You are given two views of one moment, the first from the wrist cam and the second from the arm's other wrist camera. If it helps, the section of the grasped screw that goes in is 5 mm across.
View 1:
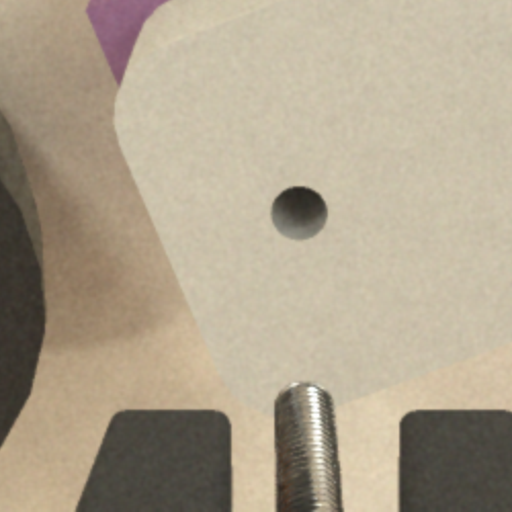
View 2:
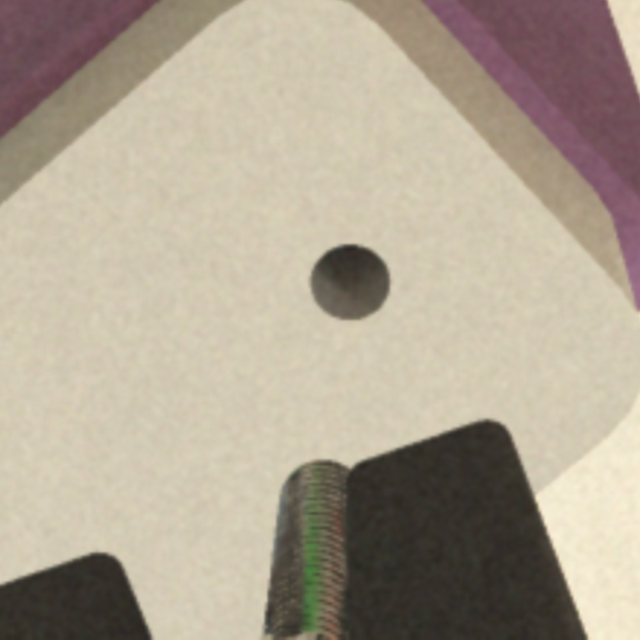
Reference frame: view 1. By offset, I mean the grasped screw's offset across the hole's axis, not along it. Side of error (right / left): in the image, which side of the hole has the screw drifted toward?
Right
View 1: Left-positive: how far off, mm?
-1 mm
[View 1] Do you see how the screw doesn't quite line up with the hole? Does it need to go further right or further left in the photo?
It needs to go further left.
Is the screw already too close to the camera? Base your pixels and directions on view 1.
No
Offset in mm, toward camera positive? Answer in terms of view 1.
-2 mm
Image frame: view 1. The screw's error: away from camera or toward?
Away from the camera.
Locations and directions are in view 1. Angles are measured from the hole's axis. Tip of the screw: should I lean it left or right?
Right.
